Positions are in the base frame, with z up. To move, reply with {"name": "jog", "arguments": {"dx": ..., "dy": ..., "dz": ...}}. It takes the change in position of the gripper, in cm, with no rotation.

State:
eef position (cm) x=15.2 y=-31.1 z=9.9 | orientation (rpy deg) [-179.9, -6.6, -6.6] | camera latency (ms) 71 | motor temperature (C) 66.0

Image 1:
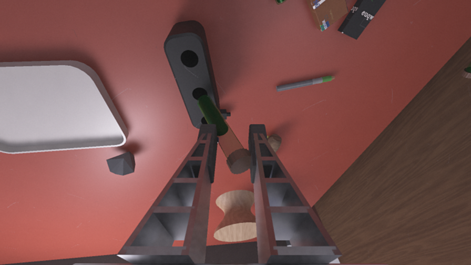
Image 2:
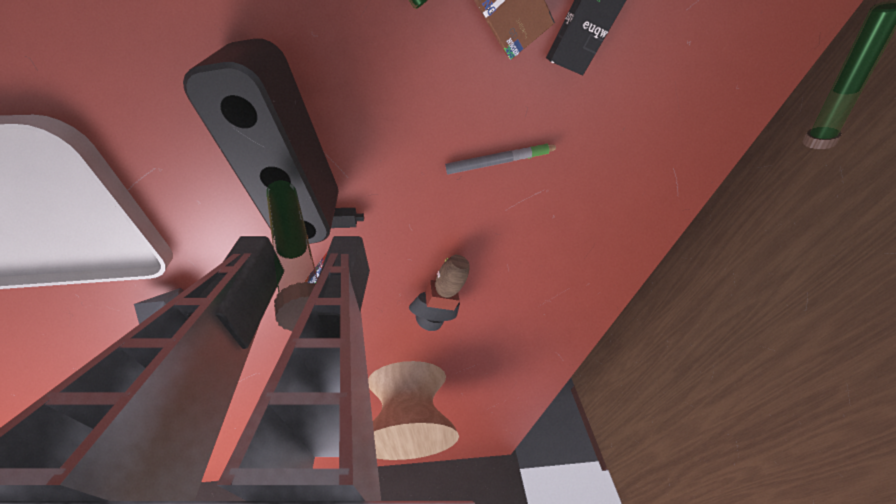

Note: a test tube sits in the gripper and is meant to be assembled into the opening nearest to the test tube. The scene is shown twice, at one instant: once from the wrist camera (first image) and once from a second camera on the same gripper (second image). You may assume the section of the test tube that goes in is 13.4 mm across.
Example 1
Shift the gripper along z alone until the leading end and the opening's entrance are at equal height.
{"name": "jog", "arguments": {"dx": 0.0, "dy": 0.0, "dz": -0.7}}
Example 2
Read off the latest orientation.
[-179.9, -6.6, -6.6]
